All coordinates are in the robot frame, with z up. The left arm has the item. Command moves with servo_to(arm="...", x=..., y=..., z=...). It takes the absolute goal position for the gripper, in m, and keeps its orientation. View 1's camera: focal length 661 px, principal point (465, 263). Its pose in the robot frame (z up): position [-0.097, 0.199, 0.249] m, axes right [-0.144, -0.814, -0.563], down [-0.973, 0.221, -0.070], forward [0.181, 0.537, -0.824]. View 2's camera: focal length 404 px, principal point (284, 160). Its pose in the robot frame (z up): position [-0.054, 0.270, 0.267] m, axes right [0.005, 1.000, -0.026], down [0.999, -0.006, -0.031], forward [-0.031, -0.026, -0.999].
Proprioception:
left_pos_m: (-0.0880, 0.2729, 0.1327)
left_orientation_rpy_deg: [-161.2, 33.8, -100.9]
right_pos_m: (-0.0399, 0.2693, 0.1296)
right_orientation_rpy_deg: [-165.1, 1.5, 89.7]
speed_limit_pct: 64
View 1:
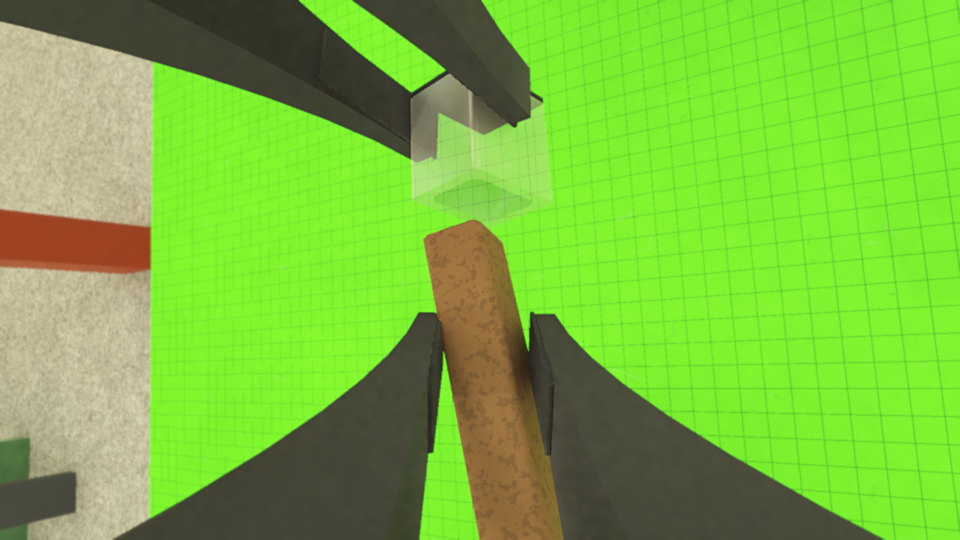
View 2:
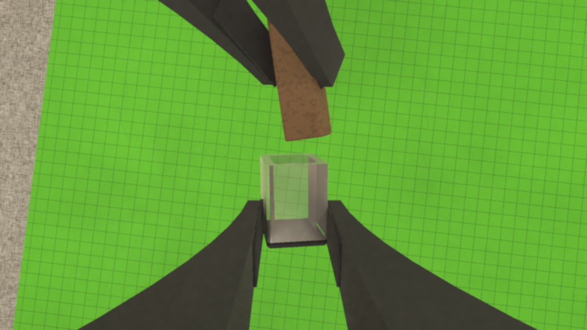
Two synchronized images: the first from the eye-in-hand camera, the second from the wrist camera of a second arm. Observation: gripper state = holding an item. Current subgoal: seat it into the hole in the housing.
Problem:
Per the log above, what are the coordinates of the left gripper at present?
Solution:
(-0.0880, 0.2729, 0.1327)
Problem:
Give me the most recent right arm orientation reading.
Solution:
[-165.1, 1.5, 89.7]
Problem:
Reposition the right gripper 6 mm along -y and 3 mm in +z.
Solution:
servo_to(arm="right", x=-0.0399, y=0.2633, z=0.1326)
